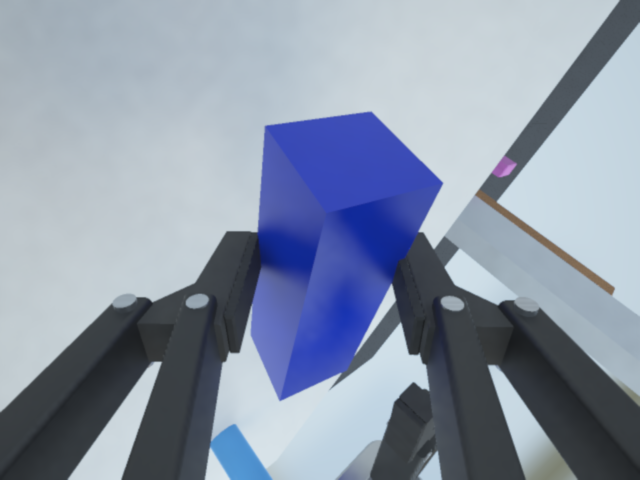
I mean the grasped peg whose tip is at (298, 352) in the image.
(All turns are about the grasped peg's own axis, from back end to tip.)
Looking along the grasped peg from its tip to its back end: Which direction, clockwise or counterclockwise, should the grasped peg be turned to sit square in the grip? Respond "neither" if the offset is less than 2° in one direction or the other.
counterclockwise
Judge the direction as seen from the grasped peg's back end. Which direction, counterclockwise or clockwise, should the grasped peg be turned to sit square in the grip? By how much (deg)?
clockwise, 29°
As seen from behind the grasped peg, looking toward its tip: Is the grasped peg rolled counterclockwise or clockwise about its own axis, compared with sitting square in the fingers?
counterclockwise
